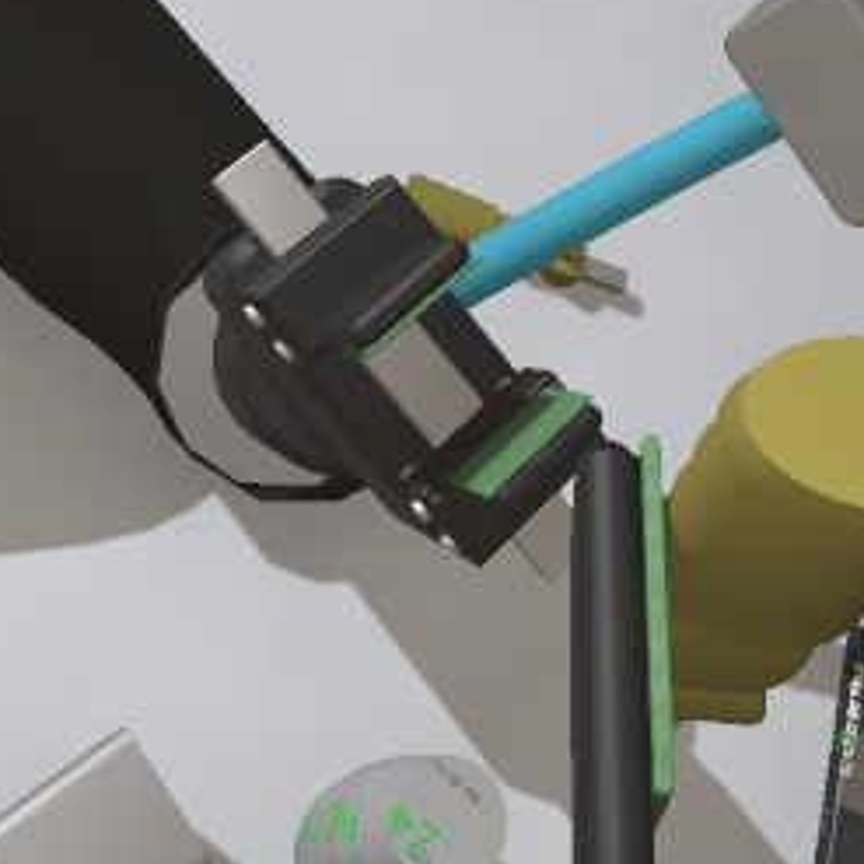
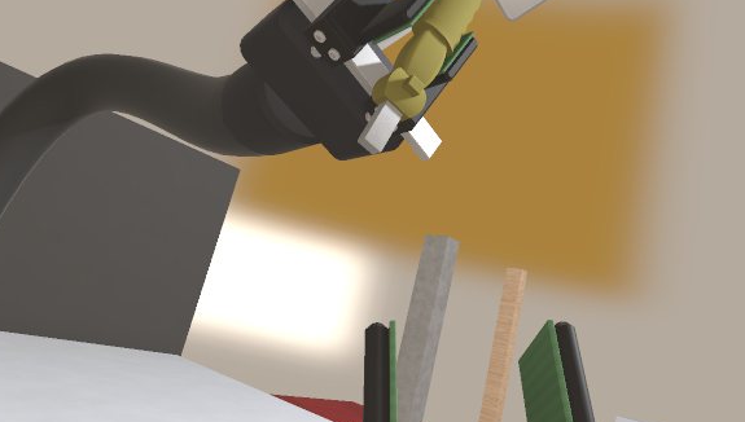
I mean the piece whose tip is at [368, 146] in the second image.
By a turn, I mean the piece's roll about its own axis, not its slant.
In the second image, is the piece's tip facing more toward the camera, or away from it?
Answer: Toward

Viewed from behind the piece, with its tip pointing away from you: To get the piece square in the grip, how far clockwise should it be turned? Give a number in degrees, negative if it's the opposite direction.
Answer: -5

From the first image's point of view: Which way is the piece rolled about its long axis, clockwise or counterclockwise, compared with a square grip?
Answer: Clockwise

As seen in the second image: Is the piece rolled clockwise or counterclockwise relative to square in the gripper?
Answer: Counterclockwise
